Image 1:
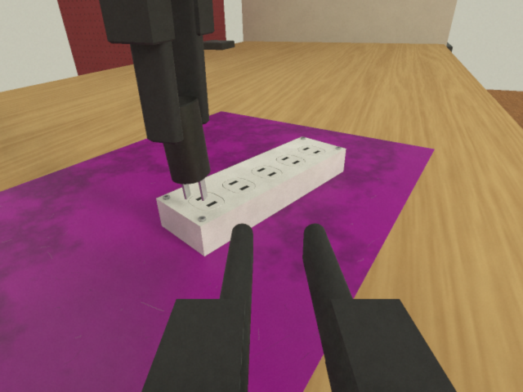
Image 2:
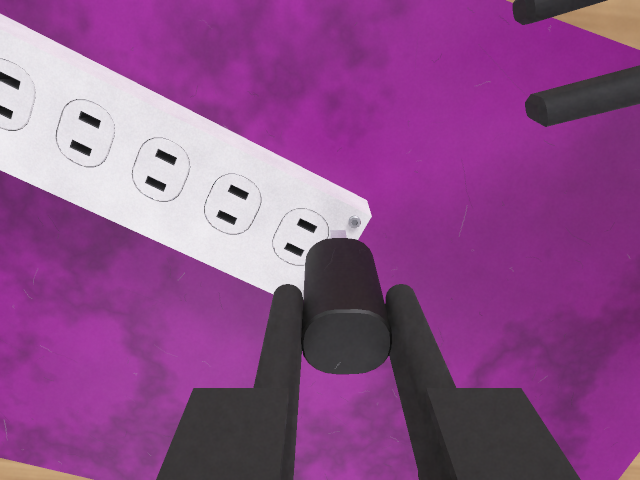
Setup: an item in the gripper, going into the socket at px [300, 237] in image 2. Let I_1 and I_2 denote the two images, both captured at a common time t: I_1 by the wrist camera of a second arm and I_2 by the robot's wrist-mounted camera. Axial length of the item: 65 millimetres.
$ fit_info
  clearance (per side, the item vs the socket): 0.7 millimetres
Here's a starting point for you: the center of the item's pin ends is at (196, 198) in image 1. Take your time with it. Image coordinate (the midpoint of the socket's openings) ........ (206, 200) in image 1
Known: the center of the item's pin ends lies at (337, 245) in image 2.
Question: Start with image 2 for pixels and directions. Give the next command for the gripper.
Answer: Tilt the item's back end 3.6 degrees toward the camera, pivoting on its tip. Roll it 27.2 degrees clockwise, as seen from its back end. Move the item 15.9 mm left and 2.0 mm away from the camera. Then push it straight in.
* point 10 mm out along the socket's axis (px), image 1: (205, 188)
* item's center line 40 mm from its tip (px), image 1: (184, 142)
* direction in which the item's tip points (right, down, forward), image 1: [0.08, 0.87, 0.48]
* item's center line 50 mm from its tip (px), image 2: (343, 314)
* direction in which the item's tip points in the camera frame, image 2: [-0.01, -0.42, 0.91]
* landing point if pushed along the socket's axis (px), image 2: (336, 235)
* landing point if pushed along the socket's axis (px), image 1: (198, 212)

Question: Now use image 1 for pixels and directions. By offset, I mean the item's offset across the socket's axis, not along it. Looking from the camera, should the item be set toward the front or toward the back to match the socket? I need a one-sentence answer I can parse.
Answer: It should be set toward the back.

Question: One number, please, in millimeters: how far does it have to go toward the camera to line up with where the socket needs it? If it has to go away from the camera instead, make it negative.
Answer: -14.7 mm
